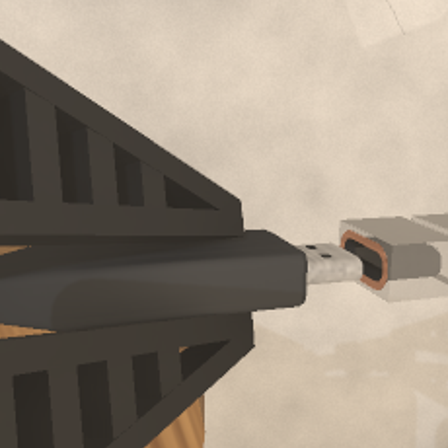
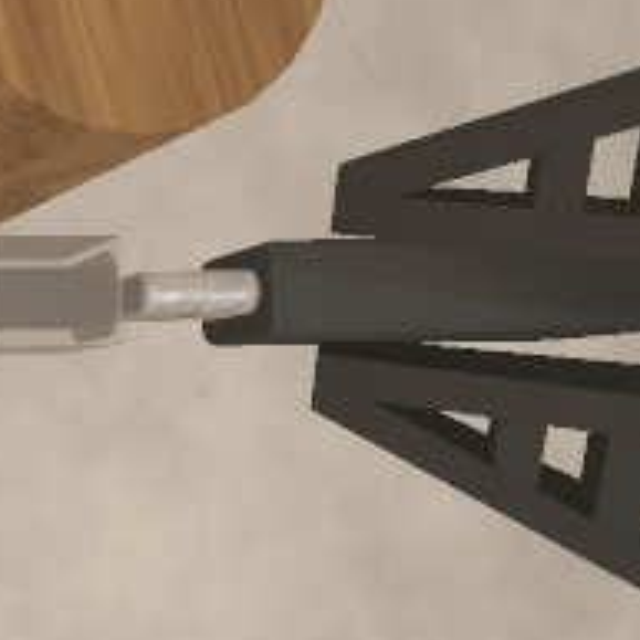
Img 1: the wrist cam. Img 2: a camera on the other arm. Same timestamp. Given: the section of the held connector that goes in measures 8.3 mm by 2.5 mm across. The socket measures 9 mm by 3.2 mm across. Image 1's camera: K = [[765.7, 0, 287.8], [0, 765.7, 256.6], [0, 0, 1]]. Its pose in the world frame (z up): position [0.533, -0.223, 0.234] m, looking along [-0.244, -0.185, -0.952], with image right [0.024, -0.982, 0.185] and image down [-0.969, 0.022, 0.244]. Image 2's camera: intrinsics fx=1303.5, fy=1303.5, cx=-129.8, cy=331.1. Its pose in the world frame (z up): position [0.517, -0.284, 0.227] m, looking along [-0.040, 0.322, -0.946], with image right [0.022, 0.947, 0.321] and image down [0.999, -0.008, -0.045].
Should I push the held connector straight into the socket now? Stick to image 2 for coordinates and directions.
Yes. It's lined up and straight, so guide it straight in.
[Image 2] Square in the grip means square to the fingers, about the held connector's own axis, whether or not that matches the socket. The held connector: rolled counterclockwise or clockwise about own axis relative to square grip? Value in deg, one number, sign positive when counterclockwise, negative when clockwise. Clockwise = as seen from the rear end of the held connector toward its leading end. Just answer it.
-19
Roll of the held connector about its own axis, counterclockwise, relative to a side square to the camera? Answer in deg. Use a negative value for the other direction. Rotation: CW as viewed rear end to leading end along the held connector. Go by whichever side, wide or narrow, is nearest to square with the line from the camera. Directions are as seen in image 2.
-5
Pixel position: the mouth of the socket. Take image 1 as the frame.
(362, 259)
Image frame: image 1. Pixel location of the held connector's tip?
(346, 260)
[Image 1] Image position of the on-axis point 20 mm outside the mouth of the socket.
(181, 274)
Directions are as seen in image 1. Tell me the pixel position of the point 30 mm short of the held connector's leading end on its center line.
(54, 284)
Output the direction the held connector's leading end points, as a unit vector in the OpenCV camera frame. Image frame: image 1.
[0.92, -0.07, 0.38]
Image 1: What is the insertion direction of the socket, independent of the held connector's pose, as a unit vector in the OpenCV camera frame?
[0.92, -0.07, 0.38]
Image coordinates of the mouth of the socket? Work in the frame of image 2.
(91, 298)
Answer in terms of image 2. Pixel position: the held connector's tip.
(122, 297)
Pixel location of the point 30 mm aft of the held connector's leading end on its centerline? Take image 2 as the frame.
(585, 291)
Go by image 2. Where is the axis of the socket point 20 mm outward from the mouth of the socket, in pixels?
(406, 294)
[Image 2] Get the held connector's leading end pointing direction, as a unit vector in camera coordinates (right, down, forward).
[-0.99, 0.01, -0.12]
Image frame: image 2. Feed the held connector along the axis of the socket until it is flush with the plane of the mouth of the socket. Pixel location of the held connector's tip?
(91, 297)
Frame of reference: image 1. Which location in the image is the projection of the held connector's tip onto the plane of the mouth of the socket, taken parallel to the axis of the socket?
(362, 259)
